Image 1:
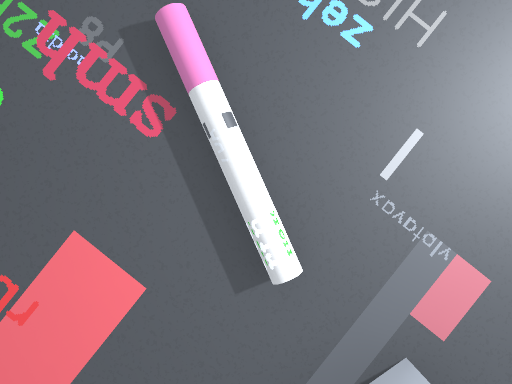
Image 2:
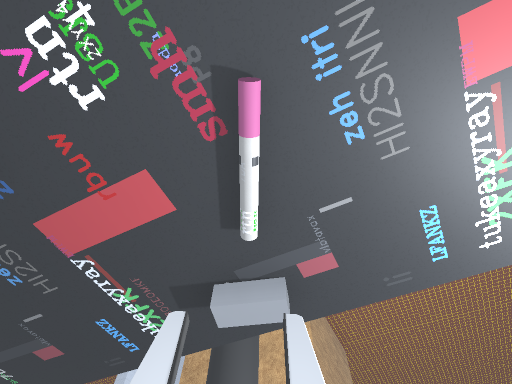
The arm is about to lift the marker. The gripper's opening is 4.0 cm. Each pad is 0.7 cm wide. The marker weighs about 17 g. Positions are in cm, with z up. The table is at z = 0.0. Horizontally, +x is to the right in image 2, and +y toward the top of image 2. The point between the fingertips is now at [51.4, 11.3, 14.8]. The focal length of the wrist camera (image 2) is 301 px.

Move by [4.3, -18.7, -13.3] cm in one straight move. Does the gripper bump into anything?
Yes

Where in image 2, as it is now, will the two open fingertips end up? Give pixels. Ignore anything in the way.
[271, 318] and [307, 319]

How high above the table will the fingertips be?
1.4 cm

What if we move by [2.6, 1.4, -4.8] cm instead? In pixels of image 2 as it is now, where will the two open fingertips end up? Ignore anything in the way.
[253, 221] and [328, 223]

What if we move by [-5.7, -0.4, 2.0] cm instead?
[29, 364] and [133, 367]

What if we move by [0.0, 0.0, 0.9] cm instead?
[183, 335] and [284, 337]
